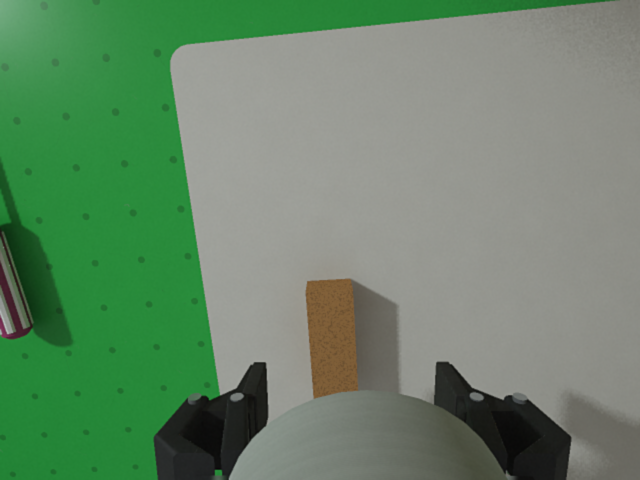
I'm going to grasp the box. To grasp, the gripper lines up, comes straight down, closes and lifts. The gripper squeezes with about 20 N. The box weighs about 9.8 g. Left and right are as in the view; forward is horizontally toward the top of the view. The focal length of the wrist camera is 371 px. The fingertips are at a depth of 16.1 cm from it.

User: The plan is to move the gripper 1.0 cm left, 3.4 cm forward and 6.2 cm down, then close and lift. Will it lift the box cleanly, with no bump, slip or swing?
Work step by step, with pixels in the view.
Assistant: Open fingertips: [264, 274] and [388, 273]
Their height above the table: 0.8 cm
Way in: clear.
The fingers overlap it by 1.3 cm from their tips.
Width at the pads: 2.6 cm
Once gripped, the pads press on it head-on.
Weight: about 9.8 g
Center of mass: [332, 342], 3.4 cm horizontally from the middle of where it's gripped
The pads can hold that.
Answer: Yes

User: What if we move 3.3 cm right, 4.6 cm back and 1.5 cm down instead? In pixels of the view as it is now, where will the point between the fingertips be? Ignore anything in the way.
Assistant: [414, 458]

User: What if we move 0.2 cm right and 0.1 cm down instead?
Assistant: [355, 388]

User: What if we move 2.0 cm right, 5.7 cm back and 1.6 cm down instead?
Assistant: [386, 473]

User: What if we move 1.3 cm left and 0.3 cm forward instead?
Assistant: [320, 382]

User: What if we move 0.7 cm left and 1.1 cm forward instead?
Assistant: [334, 365]

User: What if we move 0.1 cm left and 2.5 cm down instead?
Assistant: [344, 360]

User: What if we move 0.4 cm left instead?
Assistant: [340, 389]
